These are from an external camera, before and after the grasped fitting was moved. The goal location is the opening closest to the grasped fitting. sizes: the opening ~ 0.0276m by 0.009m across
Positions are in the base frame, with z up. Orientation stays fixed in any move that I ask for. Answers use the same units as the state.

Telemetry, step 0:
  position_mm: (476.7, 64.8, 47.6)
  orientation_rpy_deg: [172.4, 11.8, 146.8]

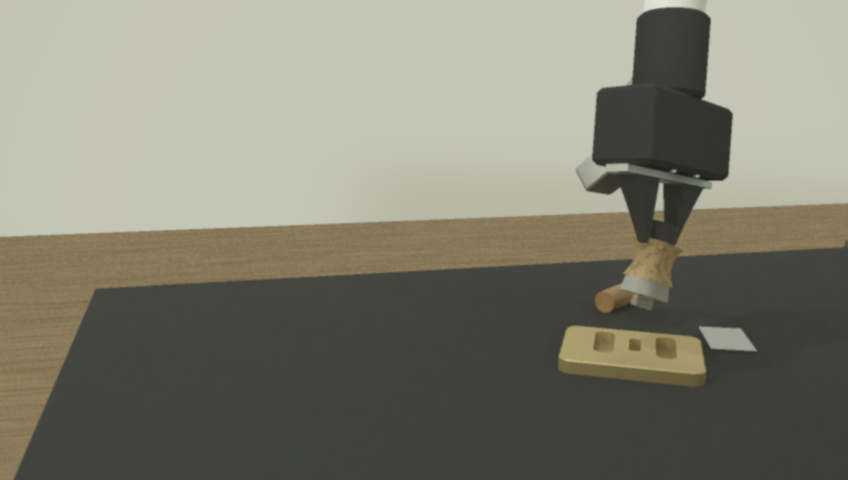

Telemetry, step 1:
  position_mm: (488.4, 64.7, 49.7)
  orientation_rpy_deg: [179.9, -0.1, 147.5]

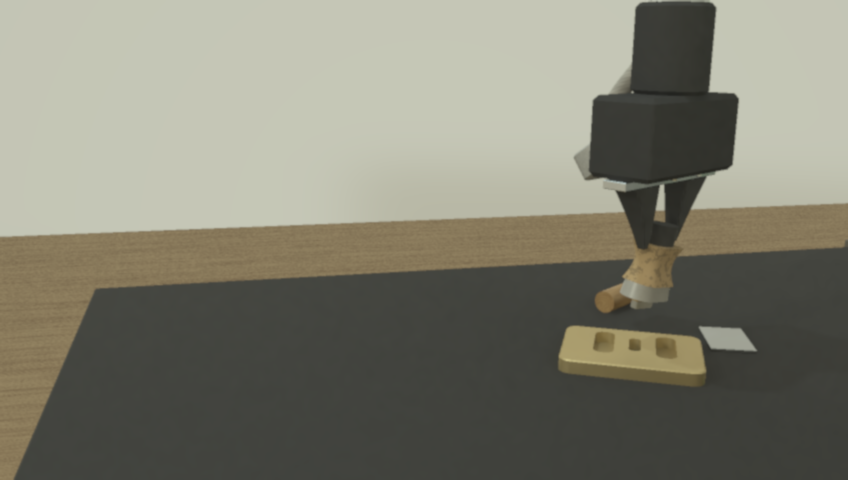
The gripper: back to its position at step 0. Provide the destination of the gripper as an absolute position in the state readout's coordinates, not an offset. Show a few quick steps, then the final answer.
Now at (488.4, 64.7, 49.7)
Move by (-11.7, 0.1, -2.1)
x: 488.4 - 11.7 = 476.7
y: 64.7 + 0.1 = 64.8
z: 49.7 - 2.1 = 47.6
Final answer: (476.7, 64.8, 47.6)
